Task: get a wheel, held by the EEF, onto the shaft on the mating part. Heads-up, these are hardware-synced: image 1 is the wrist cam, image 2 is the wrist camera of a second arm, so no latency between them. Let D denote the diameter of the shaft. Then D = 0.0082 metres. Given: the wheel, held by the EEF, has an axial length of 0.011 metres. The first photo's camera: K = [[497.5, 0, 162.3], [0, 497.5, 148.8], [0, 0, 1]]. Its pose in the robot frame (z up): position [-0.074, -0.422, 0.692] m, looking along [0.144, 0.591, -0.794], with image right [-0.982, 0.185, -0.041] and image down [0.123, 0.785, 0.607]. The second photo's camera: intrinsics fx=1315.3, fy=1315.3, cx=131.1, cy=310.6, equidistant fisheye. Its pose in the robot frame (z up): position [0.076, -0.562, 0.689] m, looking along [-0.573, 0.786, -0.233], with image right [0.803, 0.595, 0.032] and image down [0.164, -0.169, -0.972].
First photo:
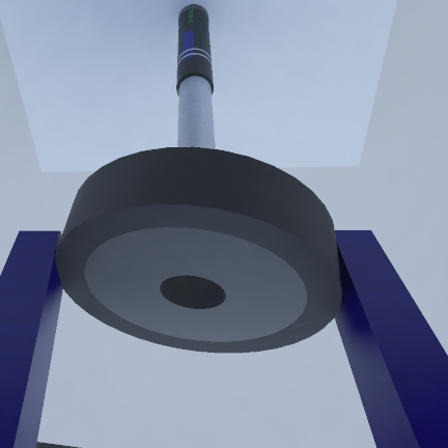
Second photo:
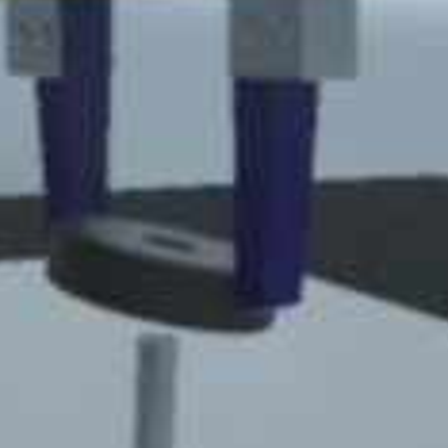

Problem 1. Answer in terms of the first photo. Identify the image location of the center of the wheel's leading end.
(199, 234)
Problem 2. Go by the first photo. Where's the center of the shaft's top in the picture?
(197, 204)
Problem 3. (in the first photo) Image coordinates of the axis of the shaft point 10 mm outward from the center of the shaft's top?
(198, 244)
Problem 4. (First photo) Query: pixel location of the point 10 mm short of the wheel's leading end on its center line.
(193, 285)
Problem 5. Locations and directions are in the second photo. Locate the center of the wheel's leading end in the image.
(158, 299)
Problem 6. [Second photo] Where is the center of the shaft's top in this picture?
(157, 338)
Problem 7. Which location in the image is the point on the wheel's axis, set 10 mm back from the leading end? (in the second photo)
(169, 250)
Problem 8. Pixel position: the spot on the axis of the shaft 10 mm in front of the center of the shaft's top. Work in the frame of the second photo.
(159, 288)
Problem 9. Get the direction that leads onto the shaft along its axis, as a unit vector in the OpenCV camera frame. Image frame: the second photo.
[-0.03, 0.97, 0.23]
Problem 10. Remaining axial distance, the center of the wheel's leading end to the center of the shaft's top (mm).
7.6 mm
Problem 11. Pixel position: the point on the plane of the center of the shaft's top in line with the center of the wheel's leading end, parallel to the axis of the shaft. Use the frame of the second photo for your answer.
(157, 337)
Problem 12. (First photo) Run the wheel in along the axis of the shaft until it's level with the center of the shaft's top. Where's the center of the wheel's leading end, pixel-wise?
(198, 204)
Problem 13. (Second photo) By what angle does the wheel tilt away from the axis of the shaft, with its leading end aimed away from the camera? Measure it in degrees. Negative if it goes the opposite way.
-1.5
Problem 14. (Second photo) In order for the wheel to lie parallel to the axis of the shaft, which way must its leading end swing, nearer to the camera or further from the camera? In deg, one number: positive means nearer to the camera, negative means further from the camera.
-1.5
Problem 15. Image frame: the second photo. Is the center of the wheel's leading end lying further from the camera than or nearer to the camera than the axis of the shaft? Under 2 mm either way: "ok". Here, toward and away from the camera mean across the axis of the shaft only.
ok
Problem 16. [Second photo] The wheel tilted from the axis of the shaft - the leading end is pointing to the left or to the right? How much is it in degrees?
10.4 degrees left
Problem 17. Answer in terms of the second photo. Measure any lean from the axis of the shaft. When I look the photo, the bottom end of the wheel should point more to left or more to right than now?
right
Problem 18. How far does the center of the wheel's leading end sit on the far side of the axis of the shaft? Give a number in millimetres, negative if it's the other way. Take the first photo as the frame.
0.2
